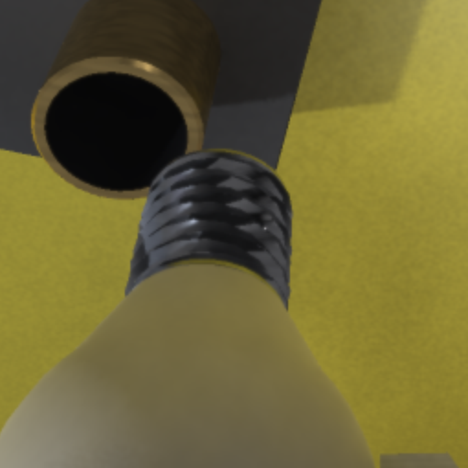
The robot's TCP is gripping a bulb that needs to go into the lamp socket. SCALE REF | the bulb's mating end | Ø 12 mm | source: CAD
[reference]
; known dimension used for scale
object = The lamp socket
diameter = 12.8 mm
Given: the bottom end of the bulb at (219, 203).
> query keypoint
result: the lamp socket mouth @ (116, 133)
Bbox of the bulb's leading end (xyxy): [147, 145, 290, 257]
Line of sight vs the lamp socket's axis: 39.6°
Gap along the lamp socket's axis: 9 mm
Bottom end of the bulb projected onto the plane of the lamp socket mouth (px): (231, 133)
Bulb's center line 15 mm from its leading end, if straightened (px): (190, 361)
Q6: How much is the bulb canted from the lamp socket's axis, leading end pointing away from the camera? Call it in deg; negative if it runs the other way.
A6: -1.4
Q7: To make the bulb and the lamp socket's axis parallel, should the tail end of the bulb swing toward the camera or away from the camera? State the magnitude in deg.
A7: Toward, 1.4°
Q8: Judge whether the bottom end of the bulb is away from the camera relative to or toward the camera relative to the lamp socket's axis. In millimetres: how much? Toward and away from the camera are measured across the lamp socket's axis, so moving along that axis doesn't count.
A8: Toward, 3 mm
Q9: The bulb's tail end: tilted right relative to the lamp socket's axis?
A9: Yes
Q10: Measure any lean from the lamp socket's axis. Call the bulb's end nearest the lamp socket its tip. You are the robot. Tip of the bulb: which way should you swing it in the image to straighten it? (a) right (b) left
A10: a
